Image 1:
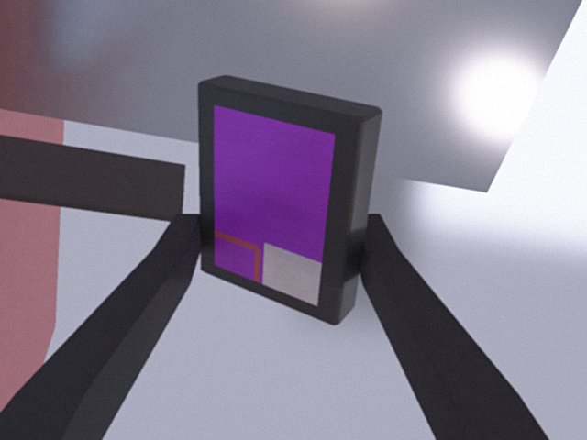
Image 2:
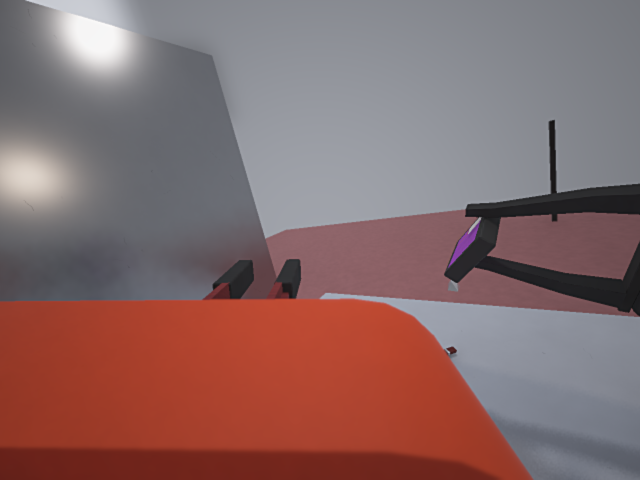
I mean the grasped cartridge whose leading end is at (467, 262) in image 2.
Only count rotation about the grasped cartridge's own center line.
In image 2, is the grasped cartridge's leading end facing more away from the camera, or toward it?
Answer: toward
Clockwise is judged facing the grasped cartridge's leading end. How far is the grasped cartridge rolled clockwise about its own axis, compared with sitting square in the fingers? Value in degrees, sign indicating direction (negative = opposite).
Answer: 31
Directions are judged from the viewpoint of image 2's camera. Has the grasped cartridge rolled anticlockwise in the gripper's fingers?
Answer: no
